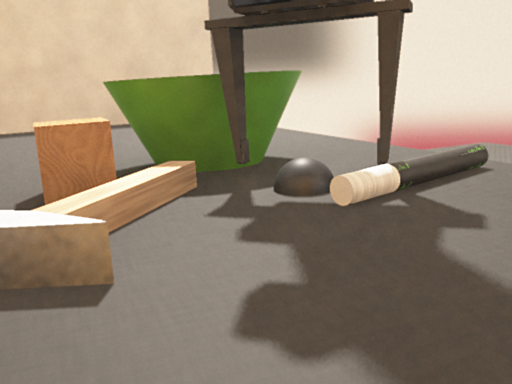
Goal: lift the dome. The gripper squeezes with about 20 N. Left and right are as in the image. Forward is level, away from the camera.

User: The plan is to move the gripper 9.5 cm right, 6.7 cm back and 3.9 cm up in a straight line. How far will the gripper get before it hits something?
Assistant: All the way
